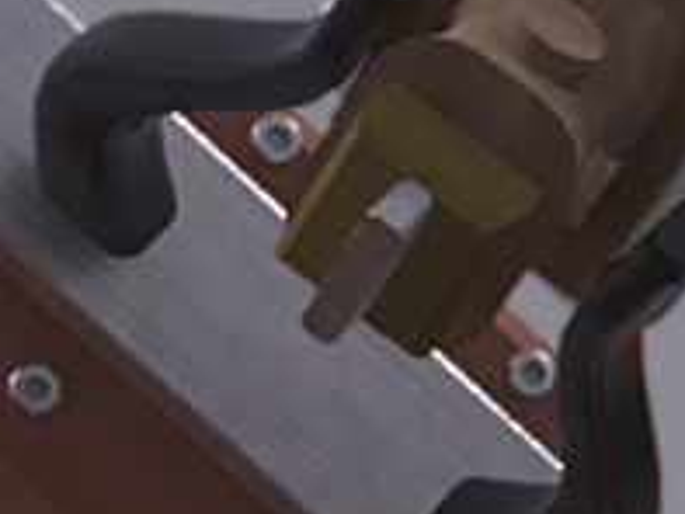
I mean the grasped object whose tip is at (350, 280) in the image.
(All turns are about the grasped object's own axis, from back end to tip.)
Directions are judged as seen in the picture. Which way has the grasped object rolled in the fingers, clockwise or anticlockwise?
anticlockwise
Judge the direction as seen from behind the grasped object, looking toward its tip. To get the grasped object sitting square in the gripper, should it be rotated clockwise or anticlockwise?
anticlockwise
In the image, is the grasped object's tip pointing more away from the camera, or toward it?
toward
